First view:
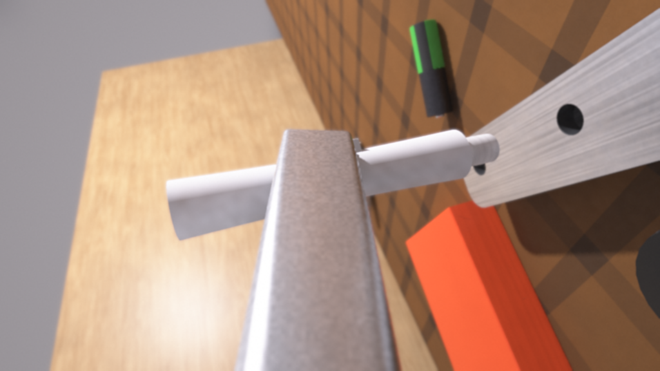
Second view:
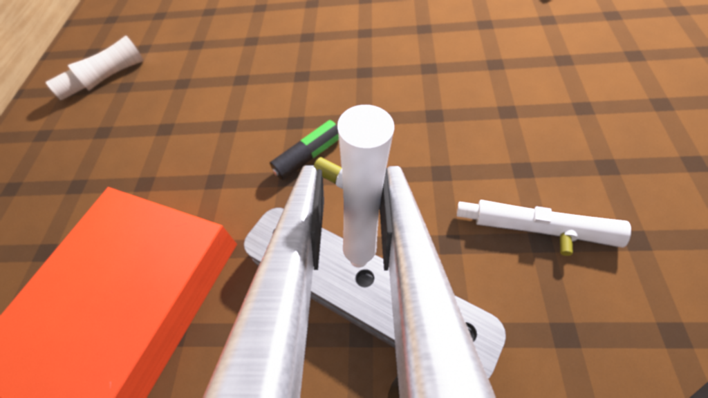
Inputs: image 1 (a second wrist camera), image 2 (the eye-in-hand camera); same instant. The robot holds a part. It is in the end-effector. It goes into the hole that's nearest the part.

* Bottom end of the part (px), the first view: (489, 147)
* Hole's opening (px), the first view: (569, 119)
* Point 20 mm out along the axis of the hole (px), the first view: (512, 134)
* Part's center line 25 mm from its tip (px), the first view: (412, 163)
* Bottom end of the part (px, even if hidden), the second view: (358, 259)
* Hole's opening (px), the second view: (364, 278)
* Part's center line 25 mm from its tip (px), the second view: (360, 233)
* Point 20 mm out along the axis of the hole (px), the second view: (361, 262)
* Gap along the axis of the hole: 29.0 mm
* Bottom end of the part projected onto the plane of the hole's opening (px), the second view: (363, 282)
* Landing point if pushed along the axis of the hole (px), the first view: (574, 125)
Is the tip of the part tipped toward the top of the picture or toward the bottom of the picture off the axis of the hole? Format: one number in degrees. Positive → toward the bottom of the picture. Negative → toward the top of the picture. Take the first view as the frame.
+3
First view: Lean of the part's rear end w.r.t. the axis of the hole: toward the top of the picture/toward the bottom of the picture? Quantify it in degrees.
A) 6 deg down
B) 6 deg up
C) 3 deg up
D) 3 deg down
C
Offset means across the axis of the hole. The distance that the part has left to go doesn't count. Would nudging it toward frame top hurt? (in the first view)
No
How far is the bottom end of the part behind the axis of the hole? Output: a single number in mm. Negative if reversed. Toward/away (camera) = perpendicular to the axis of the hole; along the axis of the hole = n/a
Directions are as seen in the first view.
-1.1
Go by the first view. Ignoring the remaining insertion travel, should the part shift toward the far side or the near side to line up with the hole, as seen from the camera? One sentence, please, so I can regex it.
It should shift toward the far side.
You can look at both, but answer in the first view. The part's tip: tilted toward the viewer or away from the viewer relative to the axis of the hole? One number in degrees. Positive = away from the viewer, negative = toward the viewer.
+5
